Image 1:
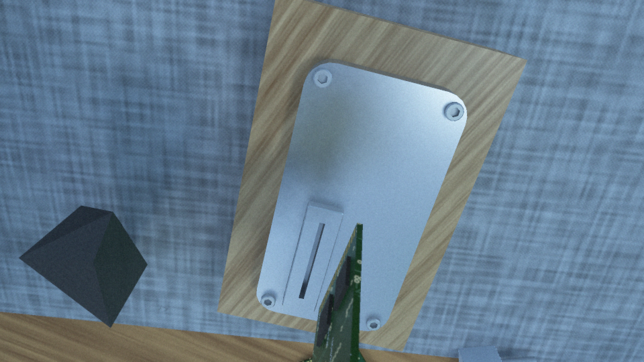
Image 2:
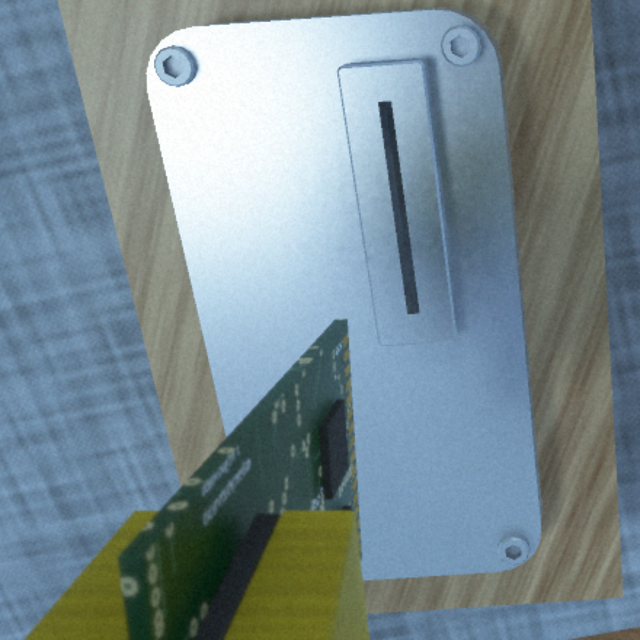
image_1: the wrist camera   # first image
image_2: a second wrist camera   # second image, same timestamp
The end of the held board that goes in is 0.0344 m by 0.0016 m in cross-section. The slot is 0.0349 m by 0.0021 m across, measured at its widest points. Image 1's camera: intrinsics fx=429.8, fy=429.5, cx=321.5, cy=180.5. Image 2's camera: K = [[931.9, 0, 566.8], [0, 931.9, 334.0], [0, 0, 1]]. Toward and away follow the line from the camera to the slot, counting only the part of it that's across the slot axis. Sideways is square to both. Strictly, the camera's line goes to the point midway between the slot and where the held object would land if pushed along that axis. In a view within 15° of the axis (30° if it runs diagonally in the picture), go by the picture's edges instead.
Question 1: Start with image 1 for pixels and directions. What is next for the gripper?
Tilt the held board's back end 4° right and 7° to the near side, pivoting on its tip. Roll it 4° counterclockwise, as seen from its back end. Shift the held board 9.2 mm left and 21.7 mm to the far side. Then guide it straight in.

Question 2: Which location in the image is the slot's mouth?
[311, 262]

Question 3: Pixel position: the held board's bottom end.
[339, 268]

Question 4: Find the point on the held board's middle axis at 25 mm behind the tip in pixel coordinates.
[332, 341]

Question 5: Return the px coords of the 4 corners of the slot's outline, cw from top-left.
[319, 222], [325, 223], [303, 299], [298, 297]

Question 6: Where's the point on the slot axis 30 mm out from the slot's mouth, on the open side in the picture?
[306, 317]

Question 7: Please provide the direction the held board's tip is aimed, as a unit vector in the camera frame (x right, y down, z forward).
[0.10, -0.51, 0.86]

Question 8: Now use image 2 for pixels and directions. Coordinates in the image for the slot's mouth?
[399, 212]

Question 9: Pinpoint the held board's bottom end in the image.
[349, 442]

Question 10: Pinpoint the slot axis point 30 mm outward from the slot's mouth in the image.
[364, 268]

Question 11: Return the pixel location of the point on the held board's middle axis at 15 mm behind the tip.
[326, 485]

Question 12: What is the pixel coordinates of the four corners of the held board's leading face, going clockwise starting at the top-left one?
[335, 318], [347, 318], [362, 558], [350, 558]

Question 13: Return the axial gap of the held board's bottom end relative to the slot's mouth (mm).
34.1 mm

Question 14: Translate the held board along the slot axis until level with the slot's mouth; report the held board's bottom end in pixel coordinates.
[390, 346]

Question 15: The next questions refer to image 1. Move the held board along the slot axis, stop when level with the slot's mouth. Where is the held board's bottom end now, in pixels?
[338, 212]

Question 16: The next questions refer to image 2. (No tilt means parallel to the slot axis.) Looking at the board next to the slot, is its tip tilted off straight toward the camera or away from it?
Its tip is tilted off away from the camera.

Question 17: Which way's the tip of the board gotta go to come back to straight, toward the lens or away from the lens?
Toward
